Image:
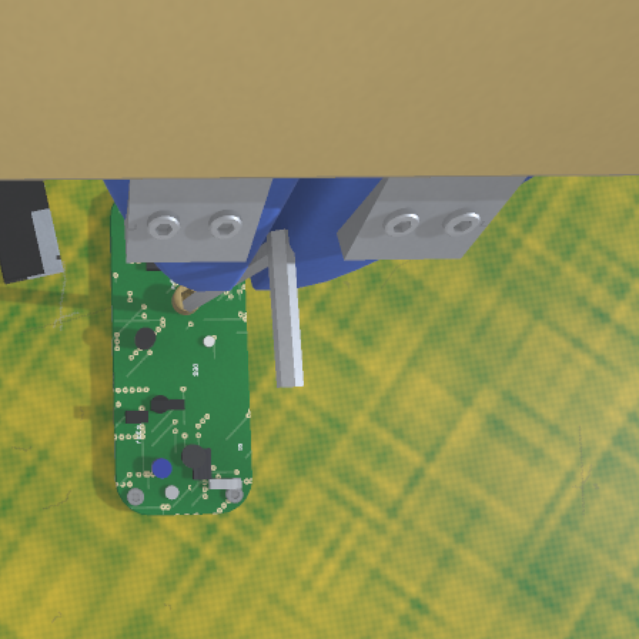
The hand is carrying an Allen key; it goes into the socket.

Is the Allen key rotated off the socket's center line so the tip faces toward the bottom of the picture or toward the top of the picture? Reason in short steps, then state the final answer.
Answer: Tip at (189, 304)
50 mm back along its center line: (250, 265)
If it were straight, that would be at (230, 250)
The difference has a component of 14.3 px toward the bottom of the picture
At about 5.32 px/mm, that's 14.3 / 5.32 = 2.7 mm
Its tail end leans asin(2.7 / 50) = 3° that way, so its tip points toward the top of the picture
Final answer: up
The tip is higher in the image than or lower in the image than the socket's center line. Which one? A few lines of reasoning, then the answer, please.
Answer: Tip at (189, 304), socket at (188, 296)
Gap along the axis ≈ 2.8 mm
Pushed straight in, it lands at (187, 306)
Its miss has a component of 9.8 px toward the bottom of the picture
Scale that way ≈ 3.6 px/mm
Offset = 9.8 / 3.6 = 2.7 mm
Final answer: lower
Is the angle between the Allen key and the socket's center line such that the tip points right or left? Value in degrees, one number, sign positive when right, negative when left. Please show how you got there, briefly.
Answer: Tip at (189, 304)
50 mm back along its center line: (250, 265)
If it were straight, that would be at (230, 250)
The difference has a component of 19.7 px right
At about 5.37 px/mm, that's 19.7 / 5.37 = 3.7 mm
Its tail end leans asin(3.7 / 50) = 4° that way, so its tip points left
Final answer: -4
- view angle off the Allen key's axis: 15 degrees
